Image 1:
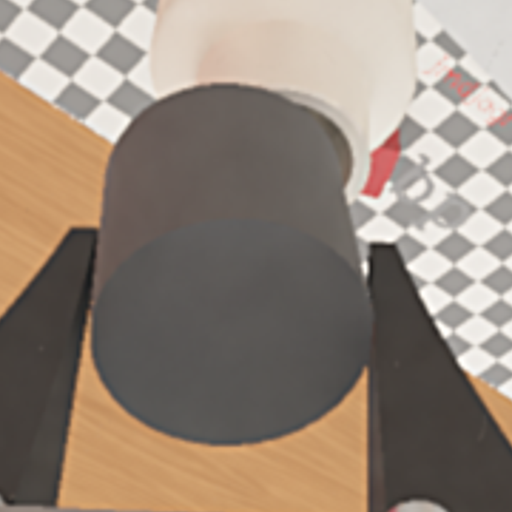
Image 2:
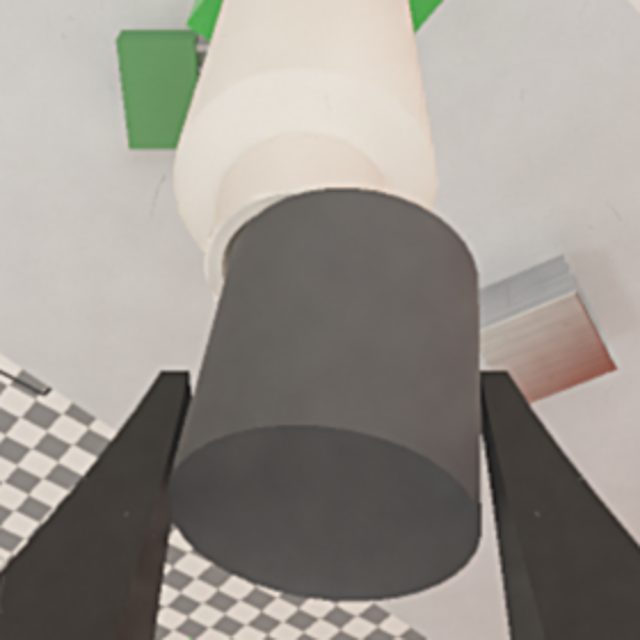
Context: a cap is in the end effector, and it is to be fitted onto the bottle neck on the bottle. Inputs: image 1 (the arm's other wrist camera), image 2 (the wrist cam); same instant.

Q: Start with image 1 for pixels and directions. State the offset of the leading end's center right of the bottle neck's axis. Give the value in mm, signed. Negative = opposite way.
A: -6

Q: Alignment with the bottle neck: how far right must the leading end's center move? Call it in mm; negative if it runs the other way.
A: 6

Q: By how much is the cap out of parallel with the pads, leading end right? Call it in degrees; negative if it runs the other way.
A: -5.9

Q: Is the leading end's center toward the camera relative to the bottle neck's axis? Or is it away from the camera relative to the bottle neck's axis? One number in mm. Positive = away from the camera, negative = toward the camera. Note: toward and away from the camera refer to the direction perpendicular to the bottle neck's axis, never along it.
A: 2

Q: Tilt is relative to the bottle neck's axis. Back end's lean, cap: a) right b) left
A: a

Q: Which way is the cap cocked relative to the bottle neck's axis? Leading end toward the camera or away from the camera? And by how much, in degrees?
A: away, 10.1 degrees

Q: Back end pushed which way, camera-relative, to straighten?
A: Away from the camera.
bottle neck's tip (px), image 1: [278, 162]
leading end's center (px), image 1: [224, 189]
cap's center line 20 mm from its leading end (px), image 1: [230, 279]
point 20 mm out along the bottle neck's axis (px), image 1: [271, 271]
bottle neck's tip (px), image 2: [299, 271]
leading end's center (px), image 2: [353, 280]
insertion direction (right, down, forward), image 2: [0.00, -0.47, 0.88]
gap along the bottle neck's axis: 4 mm
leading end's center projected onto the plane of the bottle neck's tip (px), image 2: [353, 260]
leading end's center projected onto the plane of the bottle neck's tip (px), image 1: [226, 169]

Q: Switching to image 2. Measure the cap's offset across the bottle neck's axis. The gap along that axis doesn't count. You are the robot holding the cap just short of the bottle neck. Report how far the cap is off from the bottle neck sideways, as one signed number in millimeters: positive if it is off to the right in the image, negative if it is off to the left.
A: +7 mm
